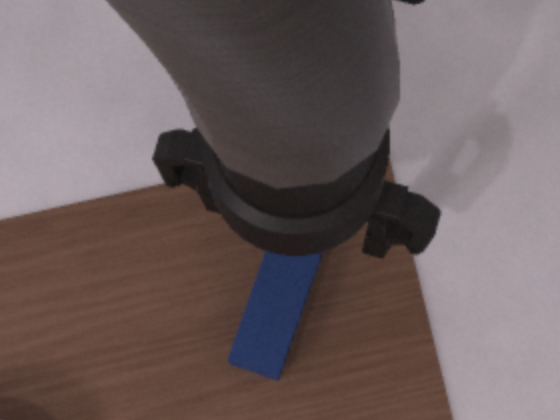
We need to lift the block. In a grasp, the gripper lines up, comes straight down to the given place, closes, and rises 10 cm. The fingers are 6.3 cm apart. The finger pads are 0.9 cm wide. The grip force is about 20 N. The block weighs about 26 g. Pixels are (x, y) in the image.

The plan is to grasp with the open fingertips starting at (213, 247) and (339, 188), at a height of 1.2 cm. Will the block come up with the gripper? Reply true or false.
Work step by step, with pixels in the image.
Way in: clear.
The fingers overlap it by 0.6 cm from their tips.
They meet a corner or a slope.
That's too steep for friction to hold.
Answer: false
